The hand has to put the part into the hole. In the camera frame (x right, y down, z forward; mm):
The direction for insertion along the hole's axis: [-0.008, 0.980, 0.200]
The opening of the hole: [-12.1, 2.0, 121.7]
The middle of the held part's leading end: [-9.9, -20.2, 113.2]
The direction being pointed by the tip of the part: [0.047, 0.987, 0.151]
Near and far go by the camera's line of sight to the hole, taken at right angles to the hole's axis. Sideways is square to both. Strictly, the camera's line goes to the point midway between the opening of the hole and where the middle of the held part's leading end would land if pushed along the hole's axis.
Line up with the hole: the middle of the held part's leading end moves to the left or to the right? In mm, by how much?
Left, 1.6 mm
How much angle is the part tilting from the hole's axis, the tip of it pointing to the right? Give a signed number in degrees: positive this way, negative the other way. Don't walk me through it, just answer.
3
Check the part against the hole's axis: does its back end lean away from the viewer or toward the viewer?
Away
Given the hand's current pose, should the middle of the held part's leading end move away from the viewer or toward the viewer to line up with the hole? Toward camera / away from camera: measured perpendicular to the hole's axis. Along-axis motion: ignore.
Away
